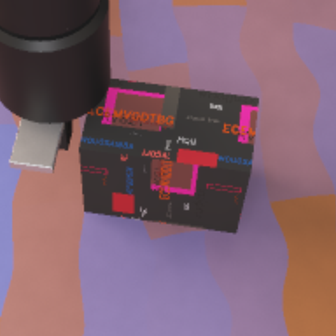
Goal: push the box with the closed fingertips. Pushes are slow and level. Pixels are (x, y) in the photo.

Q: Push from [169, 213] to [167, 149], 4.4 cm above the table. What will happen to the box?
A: It slides along with almost no turn.
